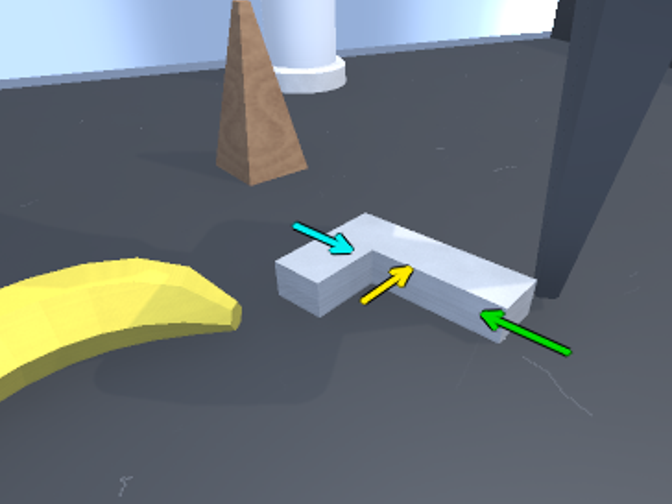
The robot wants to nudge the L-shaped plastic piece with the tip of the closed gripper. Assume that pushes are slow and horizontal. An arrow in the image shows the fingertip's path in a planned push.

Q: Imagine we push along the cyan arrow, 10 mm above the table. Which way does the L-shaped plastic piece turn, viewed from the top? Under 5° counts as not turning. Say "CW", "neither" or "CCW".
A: neither
